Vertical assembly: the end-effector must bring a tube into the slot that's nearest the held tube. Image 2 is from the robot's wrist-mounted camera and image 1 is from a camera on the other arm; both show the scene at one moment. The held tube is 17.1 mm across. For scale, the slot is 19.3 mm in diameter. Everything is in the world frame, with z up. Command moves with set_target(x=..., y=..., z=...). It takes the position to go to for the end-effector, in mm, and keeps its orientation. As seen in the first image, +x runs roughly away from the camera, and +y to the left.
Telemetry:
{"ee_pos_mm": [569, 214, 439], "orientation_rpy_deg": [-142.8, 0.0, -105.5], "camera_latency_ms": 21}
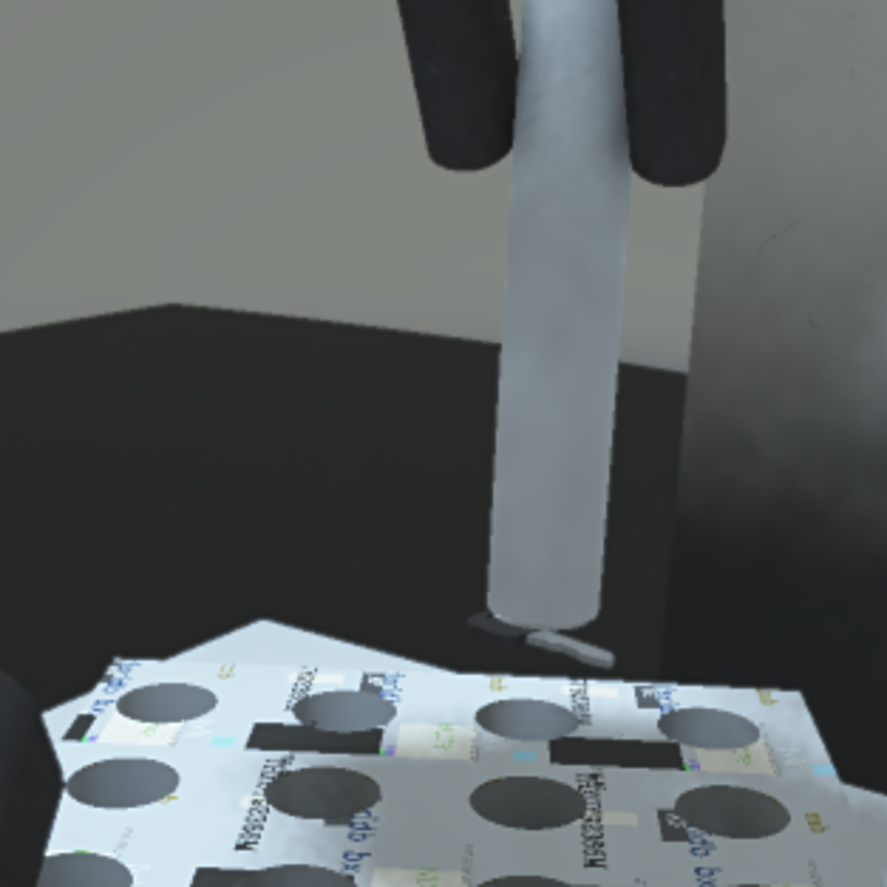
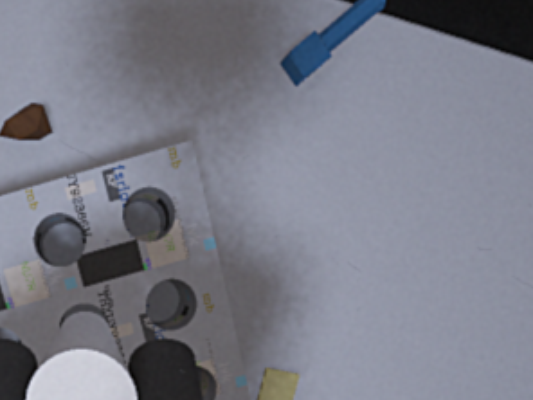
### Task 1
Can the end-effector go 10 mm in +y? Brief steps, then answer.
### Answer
Now at [569, 214, 439]
Move by [0, 10, 0]
x: 569 + 0 = 569
y: 214 + 10 = 224
z: 439 + 0 = 439
Final answer: set_target(x=569, y=224, z=439)
